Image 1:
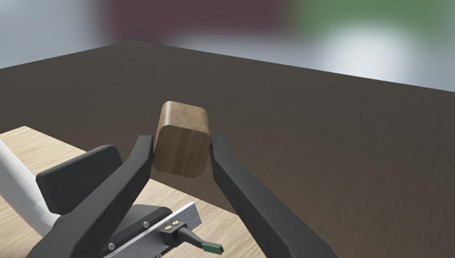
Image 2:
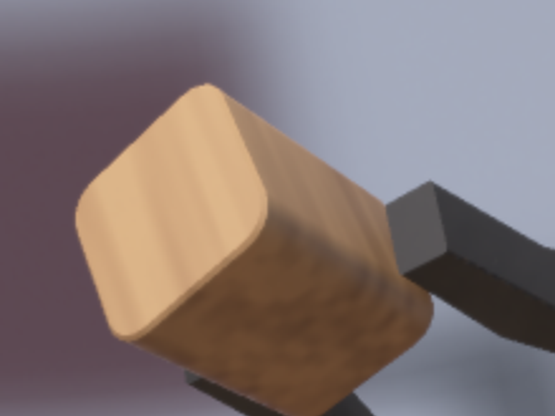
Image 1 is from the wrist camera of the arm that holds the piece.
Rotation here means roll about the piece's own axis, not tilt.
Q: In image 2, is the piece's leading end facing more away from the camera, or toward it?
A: Toward
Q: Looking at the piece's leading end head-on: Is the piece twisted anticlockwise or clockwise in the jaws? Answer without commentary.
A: Anticlockwise
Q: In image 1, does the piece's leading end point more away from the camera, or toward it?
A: Away
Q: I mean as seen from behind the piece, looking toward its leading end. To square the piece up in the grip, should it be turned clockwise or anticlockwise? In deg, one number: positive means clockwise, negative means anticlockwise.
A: -13
